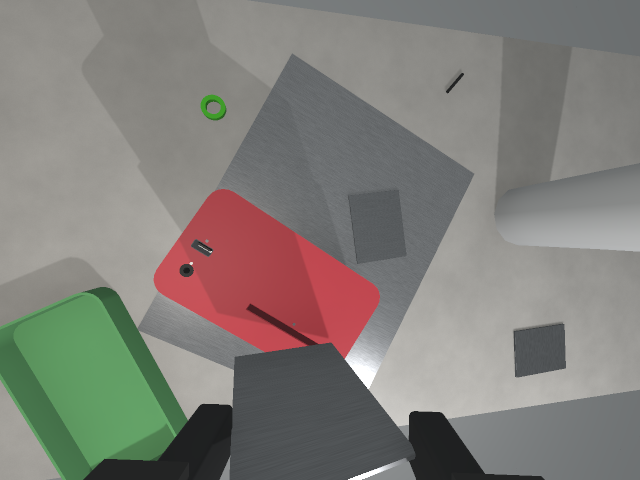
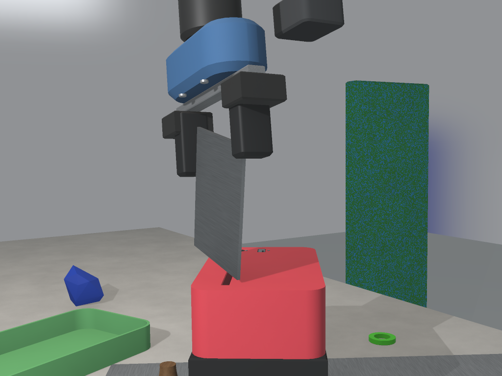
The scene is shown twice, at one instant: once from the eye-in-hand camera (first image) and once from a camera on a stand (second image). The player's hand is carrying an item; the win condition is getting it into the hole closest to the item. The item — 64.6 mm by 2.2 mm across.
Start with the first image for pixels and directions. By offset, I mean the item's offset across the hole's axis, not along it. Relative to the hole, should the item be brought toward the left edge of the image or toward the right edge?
It should be brought toward the right edge.

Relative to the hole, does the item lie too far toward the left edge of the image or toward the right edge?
It lies too far toward the left edge.

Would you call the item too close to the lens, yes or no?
No

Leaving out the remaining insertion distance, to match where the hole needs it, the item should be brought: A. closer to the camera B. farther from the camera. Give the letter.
A

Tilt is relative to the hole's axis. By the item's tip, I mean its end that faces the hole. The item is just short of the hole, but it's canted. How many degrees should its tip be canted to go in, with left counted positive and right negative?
-11°

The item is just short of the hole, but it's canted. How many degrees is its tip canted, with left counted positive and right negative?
+11°

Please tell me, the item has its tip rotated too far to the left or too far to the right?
Too far to the left.

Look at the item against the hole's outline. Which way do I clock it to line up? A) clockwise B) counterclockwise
A

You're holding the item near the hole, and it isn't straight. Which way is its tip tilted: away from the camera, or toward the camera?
toward

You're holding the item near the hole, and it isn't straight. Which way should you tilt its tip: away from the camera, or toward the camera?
away

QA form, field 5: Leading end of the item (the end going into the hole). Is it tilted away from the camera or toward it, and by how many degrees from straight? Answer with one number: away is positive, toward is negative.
-2°
